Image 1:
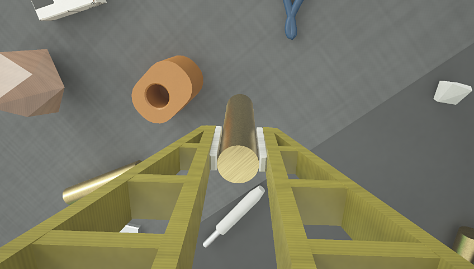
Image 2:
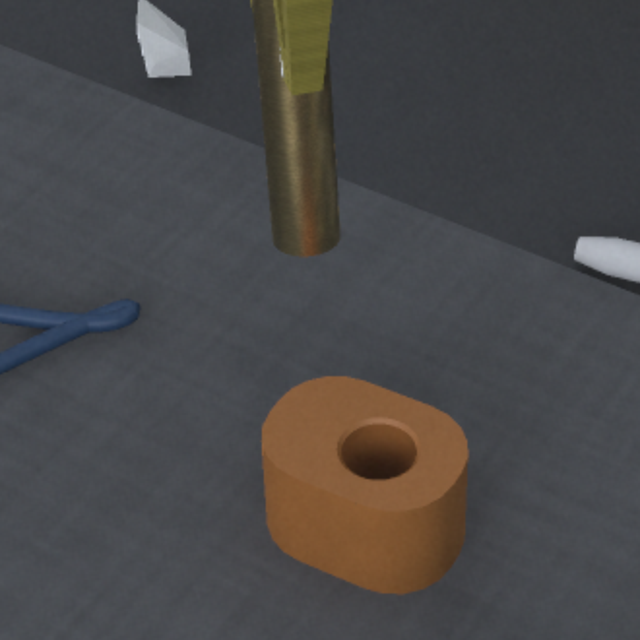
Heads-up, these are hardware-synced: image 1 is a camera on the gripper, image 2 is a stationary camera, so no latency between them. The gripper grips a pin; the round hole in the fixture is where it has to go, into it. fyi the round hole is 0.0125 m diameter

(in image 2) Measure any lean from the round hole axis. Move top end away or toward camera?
toward

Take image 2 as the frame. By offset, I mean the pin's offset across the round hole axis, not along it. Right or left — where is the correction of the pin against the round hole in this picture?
Right

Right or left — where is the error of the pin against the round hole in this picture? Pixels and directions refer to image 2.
Left

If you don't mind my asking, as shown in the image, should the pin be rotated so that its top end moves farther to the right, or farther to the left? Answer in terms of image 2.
Its top end should move 2° farther to the right.

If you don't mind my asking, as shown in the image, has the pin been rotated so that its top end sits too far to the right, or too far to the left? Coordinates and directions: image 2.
Its top end sits 2° too far to the left.

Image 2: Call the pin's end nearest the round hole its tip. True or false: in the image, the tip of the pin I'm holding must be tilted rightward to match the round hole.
False

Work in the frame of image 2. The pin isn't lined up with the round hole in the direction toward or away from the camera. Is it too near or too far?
Too far
